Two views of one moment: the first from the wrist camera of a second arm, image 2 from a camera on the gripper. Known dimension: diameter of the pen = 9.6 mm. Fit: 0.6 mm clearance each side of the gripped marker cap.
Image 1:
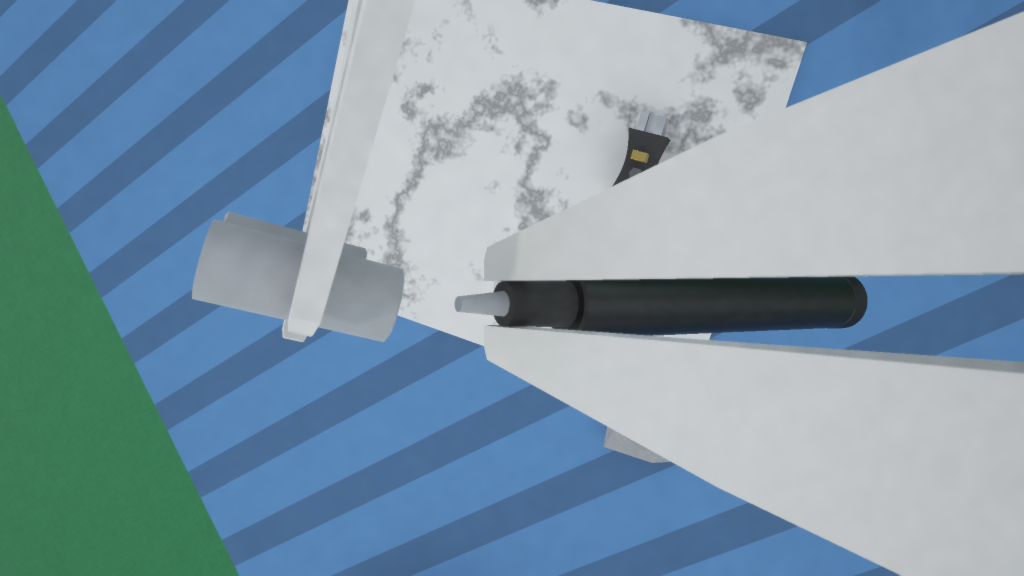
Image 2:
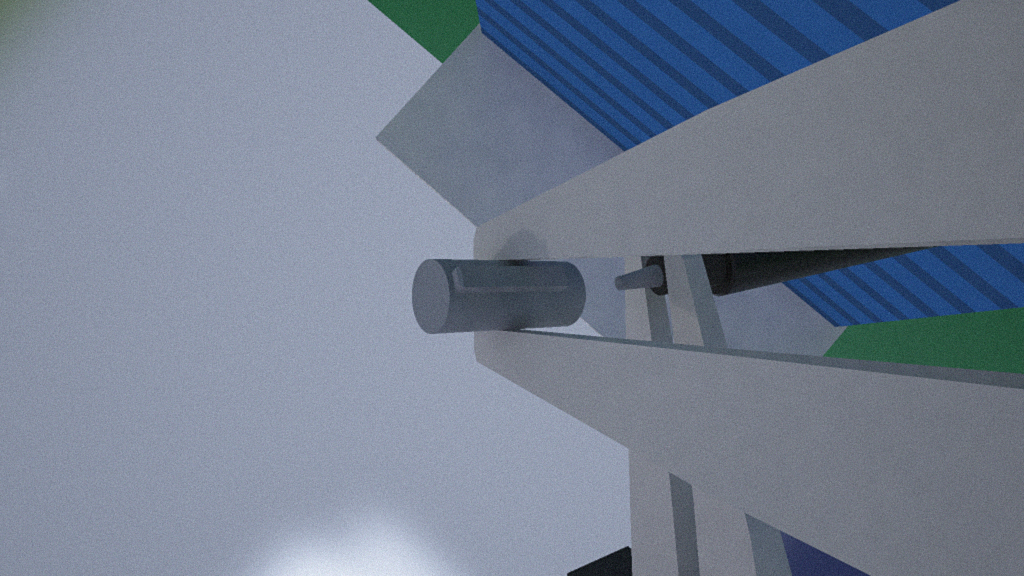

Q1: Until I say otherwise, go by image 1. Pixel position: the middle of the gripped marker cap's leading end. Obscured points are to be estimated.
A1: (393, 305)

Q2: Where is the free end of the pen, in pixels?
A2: (458, 304)

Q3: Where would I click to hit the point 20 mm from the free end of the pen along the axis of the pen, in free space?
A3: (351, 305)

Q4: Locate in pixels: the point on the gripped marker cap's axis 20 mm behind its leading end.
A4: (275, 276)

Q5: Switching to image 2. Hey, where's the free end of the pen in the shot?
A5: (618, 283)

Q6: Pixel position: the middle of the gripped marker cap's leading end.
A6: (564, 293)

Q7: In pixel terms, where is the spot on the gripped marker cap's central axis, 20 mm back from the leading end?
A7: (482, 295)

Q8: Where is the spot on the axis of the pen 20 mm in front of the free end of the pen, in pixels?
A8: (531, 301)

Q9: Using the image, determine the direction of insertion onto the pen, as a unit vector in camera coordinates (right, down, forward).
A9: [0.92, -0.18, 0.36]

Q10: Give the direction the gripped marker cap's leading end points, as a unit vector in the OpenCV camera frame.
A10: [0.80, -0.01, 0.60]

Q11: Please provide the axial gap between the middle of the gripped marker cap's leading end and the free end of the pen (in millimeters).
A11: 12.5

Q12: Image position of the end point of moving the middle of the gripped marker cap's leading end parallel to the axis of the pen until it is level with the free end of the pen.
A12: (617, 282)

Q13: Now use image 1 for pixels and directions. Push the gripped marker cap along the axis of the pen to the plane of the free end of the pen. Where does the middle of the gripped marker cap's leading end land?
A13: (457, 304)

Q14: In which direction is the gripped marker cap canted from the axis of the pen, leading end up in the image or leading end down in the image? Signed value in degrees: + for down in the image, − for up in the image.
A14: 14

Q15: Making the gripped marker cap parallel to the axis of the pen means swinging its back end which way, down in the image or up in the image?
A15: Down

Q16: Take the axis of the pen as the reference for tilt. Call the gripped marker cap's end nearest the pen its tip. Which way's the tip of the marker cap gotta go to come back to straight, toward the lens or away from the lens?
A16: Away

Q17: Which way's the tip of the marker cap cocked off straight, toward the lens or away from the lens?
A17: Toward

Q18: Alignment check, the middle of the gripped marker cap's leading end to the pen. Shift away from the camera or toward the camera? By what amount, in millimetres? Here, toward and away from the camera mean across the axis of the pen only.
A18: 0.1 mm toward
